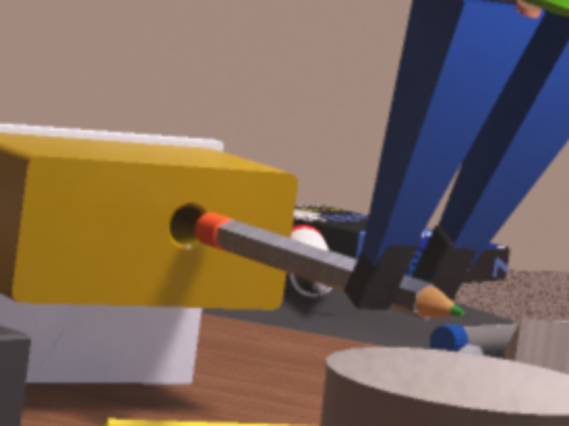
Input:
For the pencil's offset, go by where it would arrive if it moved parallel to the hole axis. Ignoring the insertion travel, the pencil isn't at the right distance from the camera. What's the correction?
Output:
Bring it closer to the camera.
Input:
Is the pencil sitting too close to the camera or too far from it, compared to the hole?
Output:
Too far
